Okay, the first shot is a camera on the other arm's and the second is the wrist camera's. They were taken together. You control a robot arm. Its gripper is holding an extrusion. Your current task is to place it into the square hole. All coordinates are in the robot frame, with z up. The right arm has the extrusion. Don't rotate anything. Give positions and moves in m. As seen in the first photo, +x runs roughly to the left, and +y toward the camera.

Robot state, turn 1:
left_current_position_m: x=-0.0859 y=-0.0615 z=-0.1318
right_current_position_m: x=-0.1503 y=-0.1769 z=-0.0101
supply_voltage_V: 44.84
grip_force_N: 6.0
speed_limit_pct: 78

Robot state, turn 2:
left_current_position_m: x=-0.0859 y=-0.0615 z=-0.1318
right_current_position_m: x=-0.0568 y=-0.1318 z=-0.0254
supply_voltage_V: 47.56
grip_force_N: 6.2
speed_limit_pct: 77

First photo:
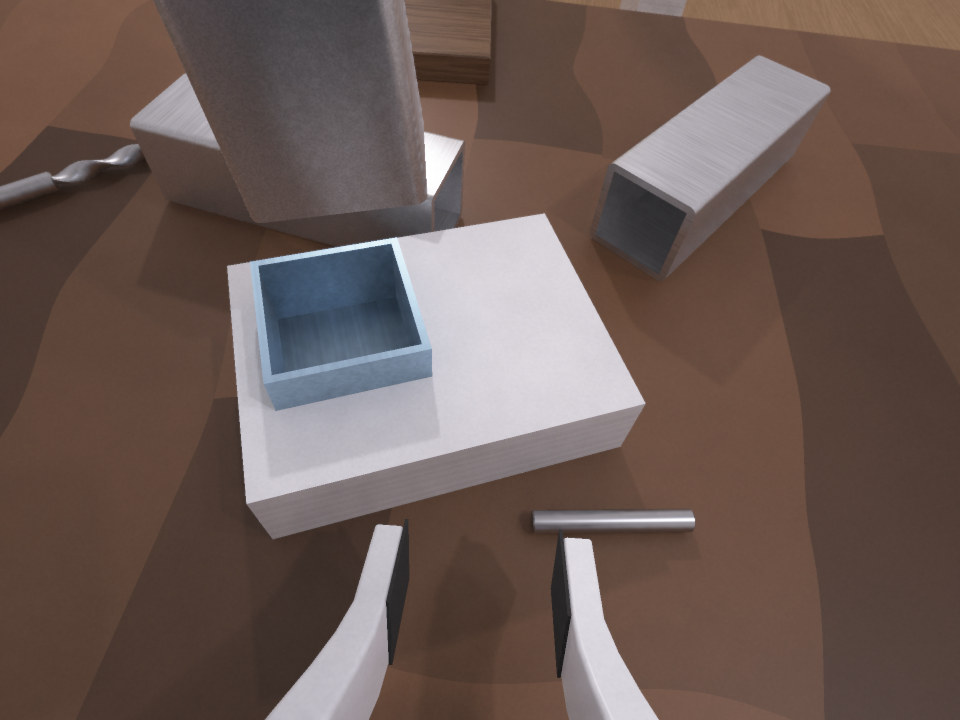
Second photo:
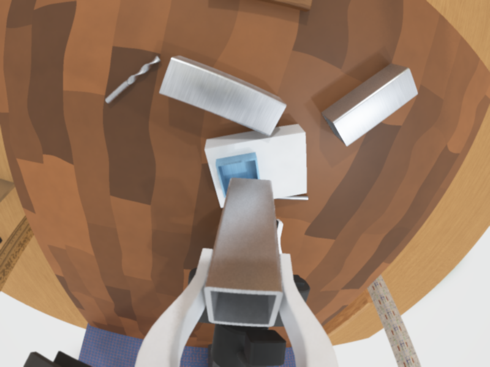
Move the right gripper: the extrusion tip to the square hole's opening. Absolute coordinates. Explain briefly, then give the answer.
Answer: Now at x=-0.0568 y=-0.1318 z=-0.0254
Move by x=0.0058 y=0.0050 z=-0.0329
x: -0.0568 + 0.0058 = -0.0510
y: -0.1318 + 0.0050 = -0.1268
z: -0.0254 - 0.0329 = -0.0583
Answer: x=-0.0510 y=-0.1268 z=-0.0583
